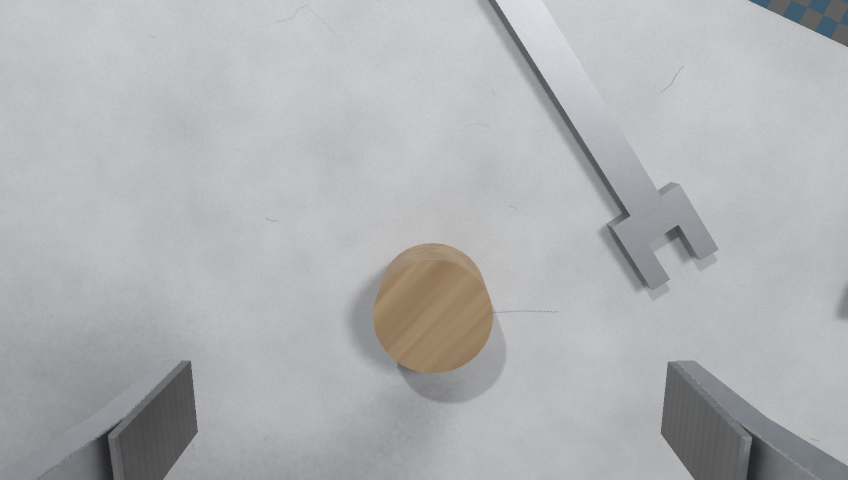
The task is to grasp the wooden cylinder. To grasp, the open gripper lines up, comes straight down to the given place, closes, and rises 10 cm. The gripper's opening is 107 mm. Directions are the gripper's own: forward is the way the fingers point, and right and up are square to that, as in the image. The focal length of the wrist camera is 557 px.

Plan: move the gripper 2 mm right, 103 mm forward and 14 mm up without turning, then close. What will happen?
A finger catches its edge, and pushes it aside.

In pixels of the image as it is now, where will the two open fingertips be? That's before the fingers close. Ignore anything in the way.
(301, 238) and (566, 238)

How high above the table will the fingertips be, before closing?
10 mm

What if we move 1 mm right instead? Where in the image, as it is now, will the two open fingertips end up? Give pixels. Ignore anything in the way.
(199, 396) and (667, 397)

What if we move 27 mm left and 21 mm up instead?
(67, 311) and (550, 311)

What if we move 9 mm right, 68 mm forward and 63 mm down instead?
(308, 460) and (596, 461)

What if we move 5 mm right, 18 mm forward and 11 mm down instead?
(244, 402) and (648, 403)
